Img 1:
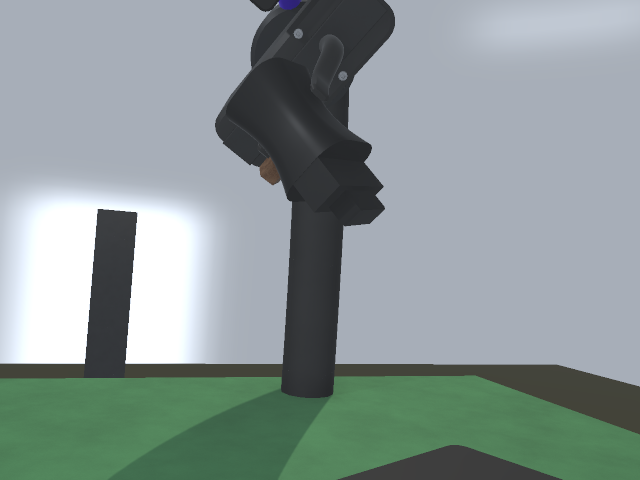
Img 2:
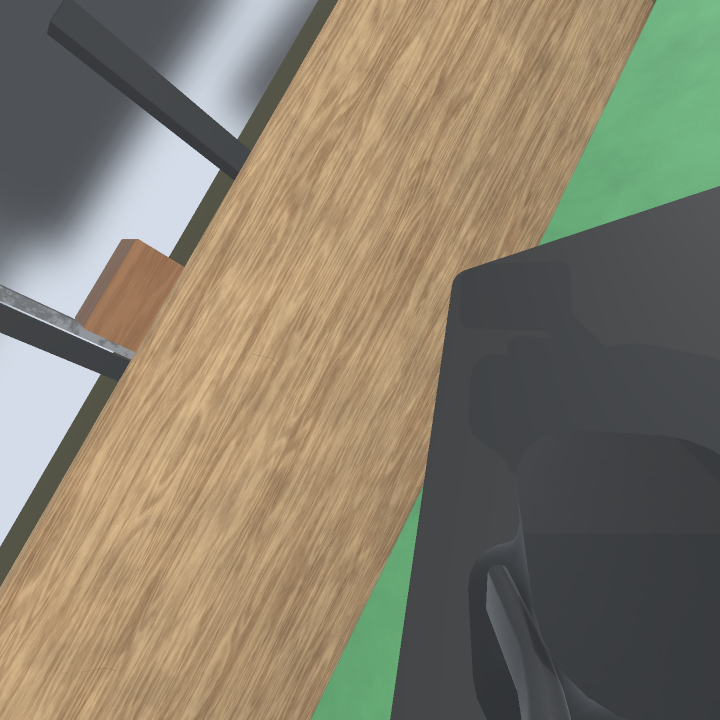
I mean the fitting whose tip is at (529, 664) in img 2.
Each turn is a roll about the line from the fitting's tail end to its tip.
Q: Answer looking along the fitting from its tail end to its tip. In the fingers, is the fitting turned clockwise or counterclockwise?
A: clockwise
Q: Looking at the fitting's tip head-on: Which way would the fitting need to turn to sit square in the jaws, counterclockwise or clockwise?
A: clockwise
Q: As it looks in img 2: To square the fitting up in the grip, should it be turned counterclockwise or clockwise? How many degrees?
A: 5° counterclockwise
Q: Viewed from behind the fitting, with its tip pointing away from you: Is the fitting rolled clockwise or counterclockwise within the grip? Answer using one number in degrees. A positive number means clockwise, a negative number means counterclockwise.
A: 5
